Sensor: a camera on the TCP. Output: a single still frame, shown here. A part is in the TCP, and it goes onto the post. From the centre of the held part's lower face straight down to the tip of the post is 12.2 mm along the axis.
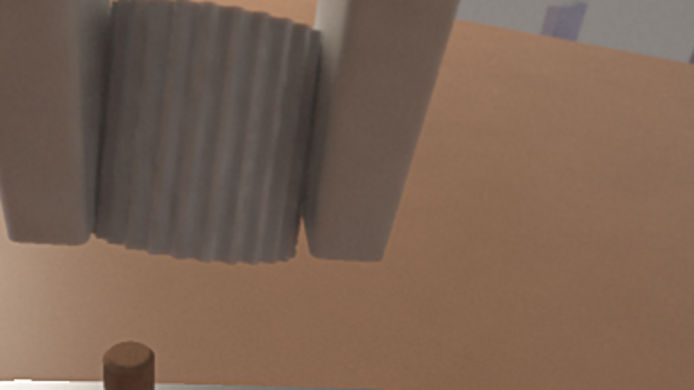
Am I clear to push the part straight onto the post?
No. Tilt the part's top 5 degrees to the left and 17 degrees nearer to the camera, pivoting on its leading end. Move the part 7 mm to the left and 5 mm nearer to the camera. Then guide it straight on.
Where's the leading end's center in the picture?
(194, 240)
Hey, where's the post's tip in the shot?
(129, 353)
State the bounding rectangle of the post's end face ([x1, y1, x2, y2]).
[108, 341, 149, 366]
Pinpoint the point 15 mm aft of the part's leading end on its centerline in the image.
(211, 107)
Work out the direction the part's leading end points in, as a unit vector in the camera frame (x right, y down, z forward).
[-0.14, 0.97, 0.18]
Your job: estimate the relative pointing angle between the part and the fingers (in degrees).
21
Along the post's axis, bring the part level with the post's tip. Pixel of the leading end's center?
(191, 328)
